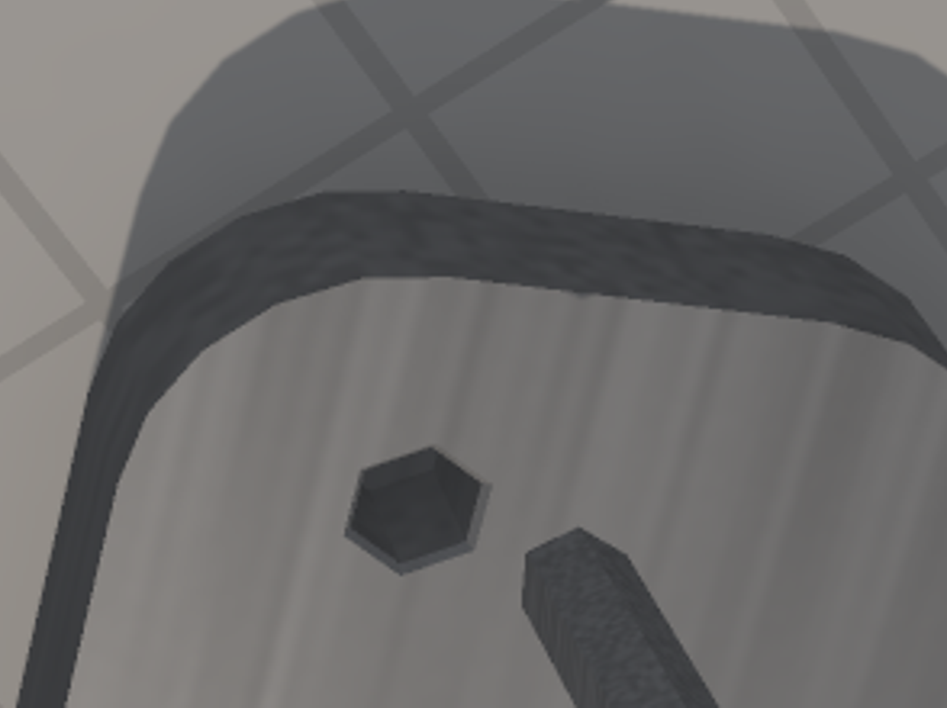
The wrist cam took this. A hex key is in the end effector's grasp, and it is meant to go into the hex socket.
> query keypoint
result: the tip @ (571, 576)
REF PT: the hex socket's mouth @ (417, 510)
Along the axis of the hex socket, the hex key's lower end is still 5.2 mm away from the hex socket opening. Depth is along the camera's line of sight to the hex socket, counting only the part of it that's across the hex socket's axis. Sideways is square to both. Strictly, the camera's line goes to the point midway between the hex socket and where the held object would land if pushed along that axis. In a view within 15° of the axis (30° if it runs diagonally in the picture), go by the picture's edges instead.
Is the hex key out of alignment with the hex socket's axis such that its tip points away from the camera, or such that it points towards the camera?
away

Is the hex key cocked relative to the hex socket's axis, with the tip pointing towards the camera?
no
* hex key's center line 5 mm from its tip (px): (624, 668)
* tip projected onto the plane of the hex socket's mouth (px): (519, 470)
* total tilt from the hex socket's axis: 7 degrees
